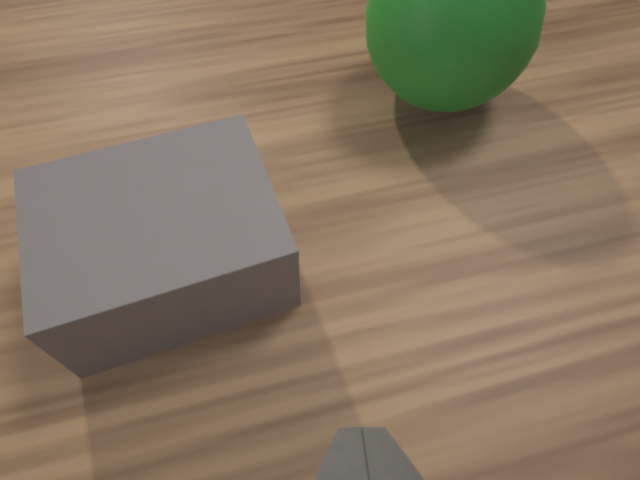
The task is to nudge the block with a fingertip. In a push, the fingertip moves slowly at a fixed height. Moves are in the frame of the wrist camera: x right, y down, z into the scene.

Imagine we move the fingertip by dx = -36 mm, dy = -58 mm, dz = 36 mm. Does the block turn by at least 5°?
Yes

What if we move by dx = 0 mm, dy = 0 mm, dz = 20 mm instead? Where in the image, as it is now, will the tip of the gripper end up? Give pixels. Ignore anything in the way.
(353, 407)

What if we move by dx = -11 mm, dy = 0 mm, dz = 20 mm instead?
(308, 406)

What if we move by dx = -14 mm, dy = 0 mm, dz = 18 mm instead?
(297, 409)
